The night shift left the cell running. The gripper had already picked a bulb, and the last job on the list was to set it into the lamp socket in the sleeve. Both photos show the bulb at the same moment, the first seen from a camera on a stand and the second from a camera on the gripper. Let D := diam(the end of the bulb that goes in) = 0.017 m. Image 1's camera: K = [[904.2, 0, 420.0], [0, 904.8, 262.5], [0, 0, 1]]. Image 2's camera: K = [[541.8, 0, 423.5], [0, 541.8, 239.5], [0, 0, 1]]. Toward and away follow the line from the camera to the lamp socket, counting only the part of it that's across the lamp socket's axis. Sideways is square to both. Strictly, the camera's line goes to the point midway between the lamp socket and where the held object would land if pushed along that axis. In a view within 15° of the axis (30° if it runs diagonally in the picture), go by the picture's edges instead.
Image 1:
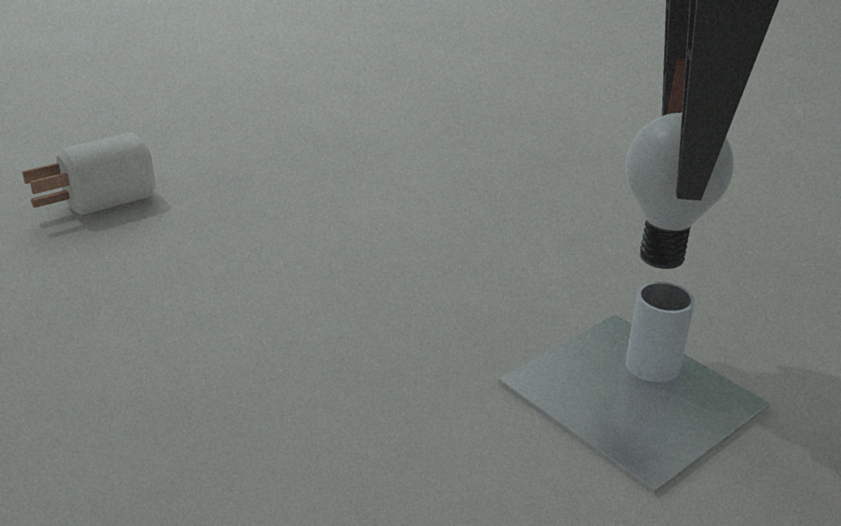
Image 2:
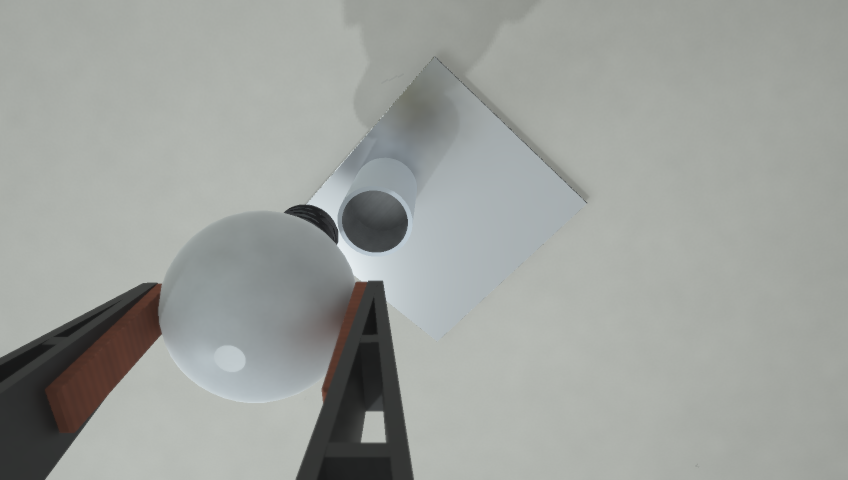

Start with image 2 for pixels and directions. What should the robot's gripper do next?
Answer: Shift the bulb 15.0 mm right and 8.5 mm toward the camera. Then guide it straight in.
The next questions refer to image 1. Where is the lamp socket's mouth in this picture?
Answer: [665, 296]
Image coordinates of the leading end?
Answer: [661, 258]
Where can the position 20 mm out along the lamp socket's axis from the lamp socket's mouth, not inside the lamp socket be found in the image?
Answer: [675, 249]
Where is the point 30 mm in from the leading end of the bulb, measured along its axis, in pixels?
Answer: [674, 187]
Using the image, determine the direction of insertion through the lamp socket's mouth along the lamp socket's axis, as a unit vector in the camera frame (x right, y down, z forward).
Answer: [-0.02, 0.85, 0.53]
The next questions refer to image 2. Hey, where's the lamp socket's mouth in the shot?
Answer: [374, 222]
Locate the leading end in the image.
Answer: [307, 233]
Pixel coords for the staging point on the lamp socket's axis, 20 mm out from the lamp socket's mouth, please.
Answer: [365, 251]
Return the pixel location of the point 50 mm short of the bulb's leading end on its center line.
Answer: [244, 335]
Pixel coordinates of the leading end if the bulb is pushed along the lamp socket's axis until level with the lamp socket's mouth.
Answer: [312, 225]
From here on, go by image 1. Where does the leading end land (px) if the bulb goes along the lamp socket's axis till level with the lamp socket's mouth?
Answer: [658, 271]
